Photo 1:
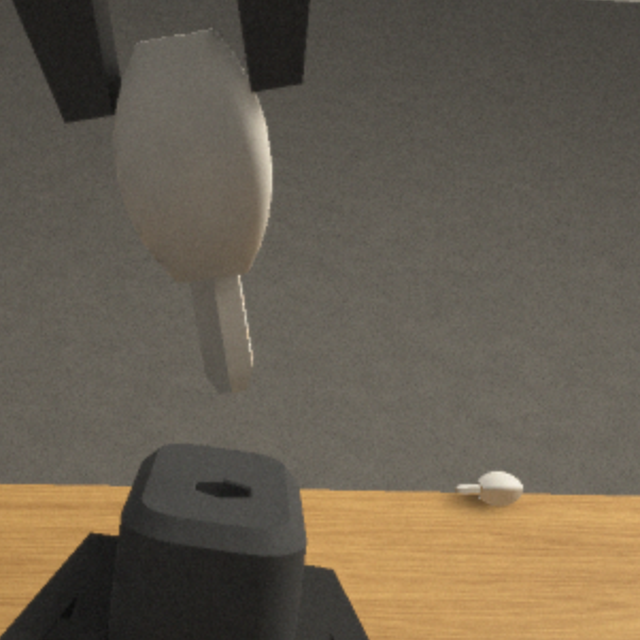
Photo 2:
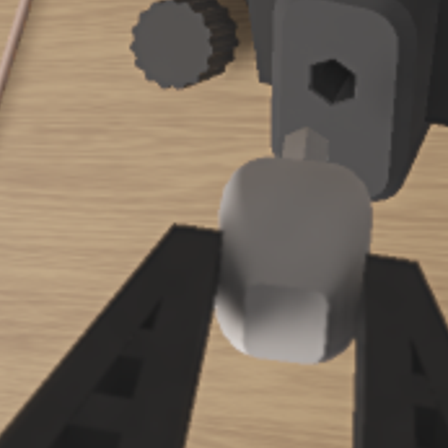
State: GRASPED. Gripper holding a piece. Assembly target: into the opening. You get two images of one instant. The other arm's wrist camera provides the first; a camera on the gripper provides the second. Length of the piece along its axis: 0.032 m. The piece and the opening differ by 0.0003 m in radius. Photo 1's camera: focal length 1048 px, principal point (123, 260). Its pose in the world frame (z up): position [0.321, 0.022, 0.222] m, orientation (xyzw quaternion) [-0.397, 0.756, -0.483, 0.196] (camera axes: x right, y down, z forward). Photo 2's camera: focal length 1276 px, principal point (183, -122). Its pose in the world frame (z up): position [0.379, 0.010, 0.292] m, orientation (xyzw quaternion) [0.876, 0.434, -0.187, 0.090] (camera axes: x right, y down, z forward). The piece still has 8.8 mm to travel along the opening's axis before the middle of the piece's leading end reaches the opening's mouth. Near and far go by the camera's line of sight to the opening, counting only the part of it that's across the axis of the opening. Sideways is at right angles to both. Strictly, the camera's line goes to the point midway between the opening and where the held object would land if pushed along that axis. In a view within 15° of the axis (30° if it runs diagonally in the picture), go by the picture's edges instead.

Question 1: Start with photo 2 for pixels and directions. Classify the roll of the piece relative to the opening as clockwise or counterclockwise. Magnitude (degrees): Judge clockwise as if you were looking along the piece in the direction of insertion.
0 deg
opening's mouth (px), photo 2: (332, 82)
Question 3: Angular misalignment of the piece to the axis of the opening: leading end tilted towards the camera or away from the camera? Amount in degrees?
away, 15 deg
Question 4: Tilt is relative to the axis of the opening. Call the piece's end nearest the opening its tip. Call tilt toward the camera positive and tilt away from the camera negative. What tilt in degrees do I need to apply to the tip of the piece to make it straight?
+15°
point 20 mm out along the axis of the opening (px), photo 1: (249, 267)
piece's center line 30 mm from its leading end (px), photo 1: (178, 54)
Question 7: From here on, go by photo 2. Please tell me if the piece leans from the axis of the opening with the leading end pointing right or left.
left
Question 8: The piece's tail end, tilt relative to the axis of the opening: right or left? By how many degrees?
right, 10 deg
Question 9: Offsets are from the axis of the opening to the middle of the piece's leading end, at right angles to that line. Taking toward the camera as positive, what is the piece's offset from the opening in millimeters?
-1.4 mm
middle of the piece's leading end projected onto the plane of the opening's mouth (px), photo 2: (333, 95)
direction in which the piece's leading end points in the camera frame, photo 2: [0.15, -0.25, 0.96]
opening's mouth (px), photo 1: (222, 488)
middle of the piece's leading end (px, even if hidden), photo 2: (307, 140)
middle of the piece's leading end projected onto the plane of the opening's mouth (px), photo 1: (221, 482)
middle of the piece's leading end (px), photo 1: (232, 388)
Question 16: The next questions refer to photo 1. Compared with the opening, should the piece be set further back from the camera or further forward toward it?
Further forward
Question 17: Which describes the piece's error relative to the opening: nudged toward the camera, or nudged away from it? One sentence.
It's nudged away from the camera.
